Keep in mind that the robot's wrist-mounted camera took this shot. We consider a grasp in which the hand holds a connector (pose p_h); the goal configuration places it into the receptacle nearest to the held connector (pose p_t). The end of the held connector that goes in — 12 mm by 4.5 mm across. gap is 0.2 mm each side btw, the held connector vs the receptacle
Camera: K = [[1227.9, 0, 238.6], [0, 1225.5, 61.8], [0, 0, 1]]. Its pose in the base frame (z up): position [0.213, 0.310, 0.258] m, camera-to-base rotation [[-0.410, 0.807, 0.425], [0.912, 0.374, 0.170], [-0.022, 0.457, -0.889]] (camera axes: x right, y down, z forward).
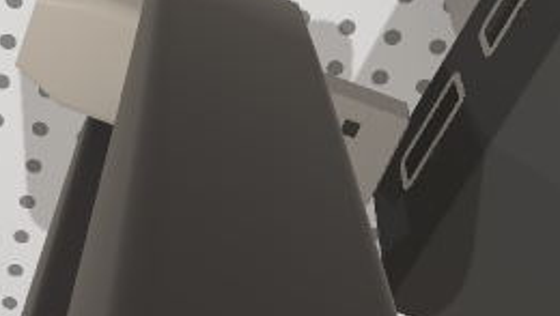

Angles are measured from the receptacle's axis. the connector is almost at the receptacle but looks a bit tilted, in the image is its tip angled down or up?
its tip is angled up.
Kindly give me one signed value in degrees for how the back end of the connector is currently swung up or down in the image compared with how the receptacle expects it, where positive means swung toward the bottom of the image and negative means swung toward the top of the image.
+2°
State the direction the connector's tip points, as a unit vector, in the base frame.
[-0.07, 1.00, 0.06]
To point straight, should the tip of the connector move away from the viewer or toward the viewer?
away
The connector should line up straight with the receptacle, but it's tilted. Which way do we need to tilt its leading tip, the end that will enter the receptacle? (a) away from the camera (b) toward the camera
a
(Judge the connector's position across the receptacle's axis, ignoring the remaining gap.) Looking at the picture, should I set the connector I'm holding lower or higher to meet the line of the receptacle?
higher
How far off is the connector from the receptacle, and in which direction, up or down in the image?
4.4 mm down
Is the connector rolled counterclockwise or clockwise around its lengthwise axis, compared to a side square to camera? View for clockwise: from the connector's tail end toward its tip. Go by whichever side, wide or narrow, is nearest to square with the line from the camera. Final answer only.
clockwise
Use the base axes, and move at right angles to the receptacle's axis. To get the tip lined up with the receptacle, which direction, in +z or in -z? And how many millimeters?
-z, 5.3 mm
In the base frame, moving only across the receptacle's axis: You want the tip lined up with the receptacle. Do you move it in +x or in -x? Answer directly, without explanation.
-x
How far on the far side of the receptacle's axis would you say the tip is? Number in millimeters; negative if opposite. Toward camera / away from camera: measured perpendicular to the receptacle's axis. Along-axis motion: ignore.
-3.8
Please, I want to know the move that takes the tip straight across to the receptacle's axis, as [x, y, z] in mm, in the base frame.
[-2.3, 0.0, -5.3]
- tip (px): (388, 155)
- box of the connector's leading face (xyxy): [366, 102, 410, 207]
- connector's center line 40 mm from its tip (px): (50, 30)
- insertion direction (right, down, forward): [0.91, 0.37, 0.17]
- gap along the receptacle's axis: 4.9 mm
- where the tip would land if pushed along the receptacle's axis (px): (427, 171)
